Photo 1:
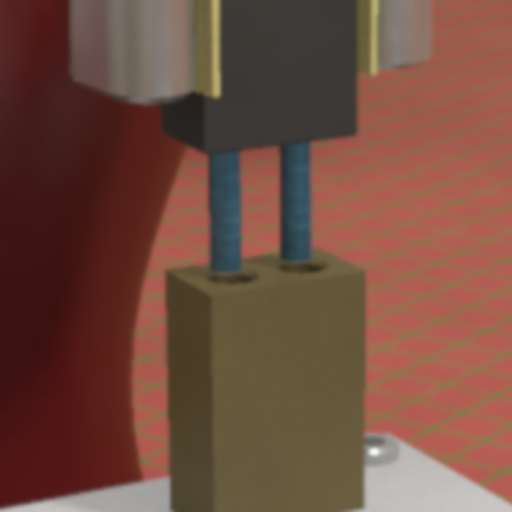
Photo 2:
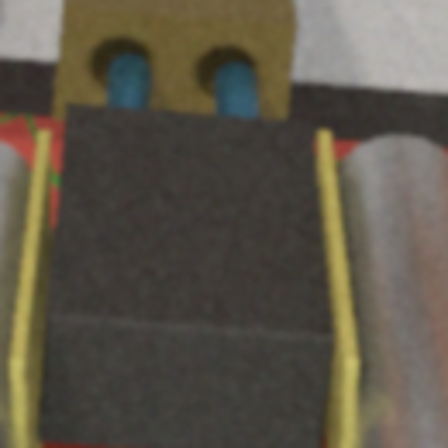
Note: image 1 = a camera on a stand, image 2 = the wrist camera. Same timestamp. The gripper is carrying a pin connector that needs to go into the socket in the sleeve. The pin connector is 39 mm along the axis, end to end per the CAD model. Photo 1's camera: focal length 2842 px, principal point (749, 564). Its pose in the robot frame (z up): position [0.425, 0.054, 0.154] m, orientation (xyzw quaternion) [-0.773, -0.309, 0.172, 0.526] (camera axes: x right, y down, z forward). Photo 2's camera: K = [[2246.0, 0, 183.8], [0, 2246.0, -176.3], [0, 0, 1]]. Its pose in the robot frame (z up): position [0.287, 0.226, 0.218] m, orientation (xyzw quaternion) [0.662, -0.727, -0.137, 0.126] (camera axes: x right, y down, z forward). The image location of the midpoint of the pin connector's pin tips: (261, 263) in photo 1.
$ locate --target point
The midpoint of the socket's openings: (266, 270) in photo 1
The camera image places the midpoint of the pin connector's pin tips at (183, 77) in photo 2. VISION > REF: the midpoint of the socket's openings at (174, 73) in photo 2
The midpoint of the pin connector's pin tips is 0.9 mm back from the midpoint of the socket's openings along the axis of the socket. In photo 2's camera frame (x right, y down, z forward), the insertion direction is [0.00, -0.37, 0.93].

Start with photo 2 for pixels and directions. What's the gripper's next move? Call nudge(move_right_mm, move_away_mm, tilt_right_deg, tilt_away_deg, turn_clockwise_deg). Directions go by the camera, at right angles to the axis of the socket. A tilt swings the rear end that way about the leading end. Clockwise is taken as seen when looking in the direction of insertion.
nudge(-0.7, 0.1, 0, 0, 0)

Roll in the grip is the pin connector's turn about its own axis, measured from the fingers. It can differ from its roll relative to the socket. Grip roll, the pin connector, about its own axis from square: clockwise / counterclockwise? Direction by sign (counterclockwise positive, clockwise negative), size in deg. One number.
-5

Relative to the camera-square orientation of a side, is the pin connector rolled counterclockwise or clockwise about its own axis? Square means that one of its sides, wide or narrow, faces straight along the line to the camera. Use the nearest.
Clockwise
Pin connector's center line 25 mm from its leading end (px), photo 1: (258, 17)
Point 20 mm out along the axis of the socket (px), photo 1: (264, 76)
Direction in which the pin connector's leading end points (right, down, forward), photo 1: [-0.06, 0.92, 0.39]
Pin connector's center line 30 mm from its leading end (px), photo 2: (184, 303)
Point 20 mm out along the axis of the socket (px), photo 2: (173, 213)
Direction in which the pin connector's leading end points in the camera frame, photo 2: [0.00, -0.37, 0.93]
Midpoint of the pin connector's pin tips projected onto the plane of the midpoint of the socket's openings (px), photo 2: (183, 72)
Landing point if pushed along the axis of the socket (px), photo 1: (261, 271)

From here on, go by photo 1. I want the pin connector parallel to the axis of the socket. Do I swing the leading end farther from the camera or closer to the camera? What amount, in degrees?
0°
